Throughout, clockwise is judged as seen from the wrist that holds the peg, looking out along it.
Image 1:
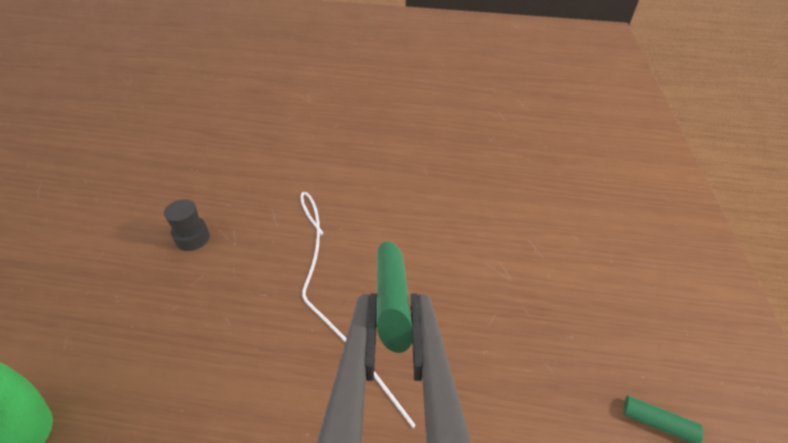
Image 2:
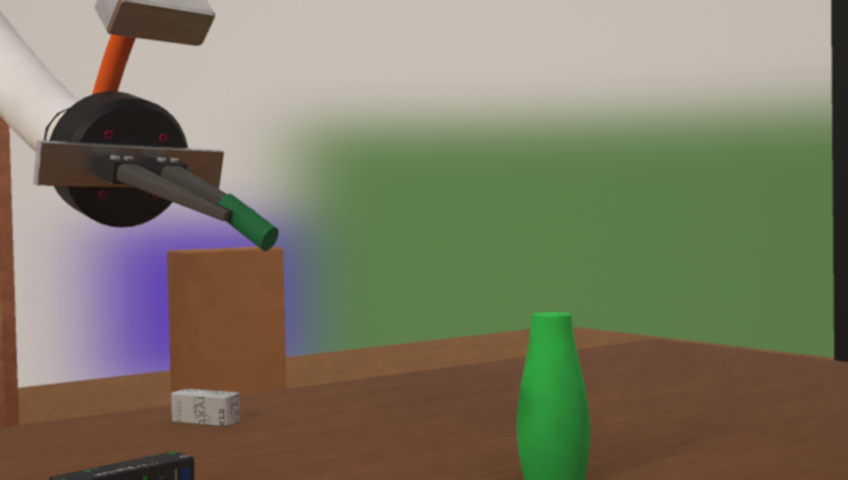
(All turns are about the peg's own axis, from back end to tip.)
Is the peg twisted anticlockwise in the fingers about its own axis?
Yes
